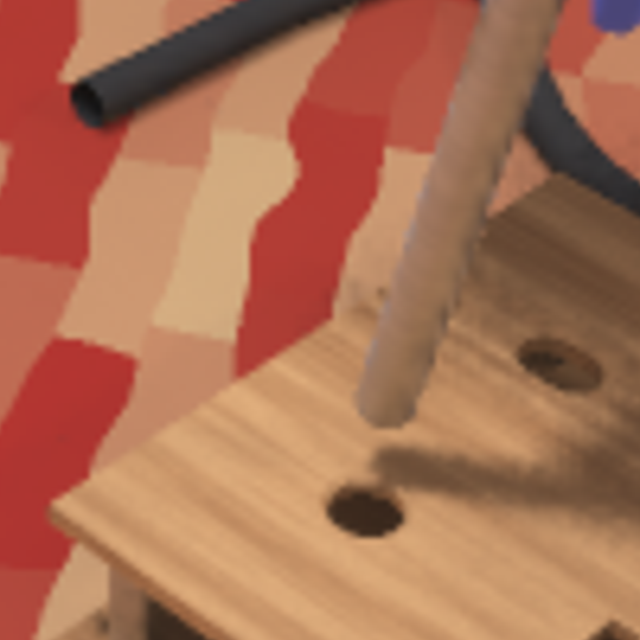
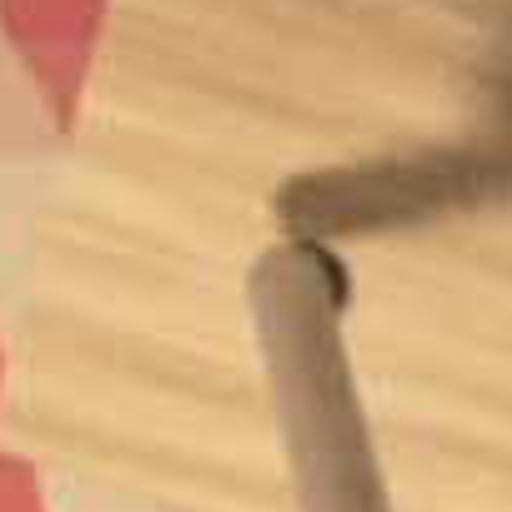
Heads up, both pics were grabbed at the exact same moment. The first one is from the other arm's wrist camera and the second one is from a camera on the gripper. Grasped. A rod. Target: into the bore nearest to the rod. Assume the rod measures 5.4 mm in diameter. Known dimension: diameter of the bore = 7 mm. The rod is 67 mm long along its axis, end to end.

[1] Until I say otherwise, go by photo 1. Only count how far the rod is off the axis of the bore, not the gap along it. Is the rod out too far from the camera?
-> Yes
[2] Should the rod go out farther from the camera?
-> No
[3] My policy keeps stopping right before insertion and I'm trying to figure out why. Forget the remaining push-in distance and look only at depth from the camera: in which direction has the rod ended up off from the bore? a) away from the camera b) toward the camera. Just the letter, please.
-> a
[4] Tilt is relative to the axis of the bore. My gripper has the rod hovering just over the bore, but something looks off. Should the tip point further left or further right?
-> Further right.
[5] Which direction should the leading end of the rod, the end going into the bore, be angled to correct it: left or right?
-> right
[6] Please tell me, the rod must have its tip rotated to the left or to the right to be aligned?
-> To the right.
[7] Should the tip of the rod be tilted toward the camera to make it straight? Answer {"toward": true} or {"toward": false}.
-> {"toward": true}
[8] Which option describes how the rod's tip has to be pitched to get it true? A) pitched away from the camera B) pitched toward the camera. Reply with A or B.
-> B
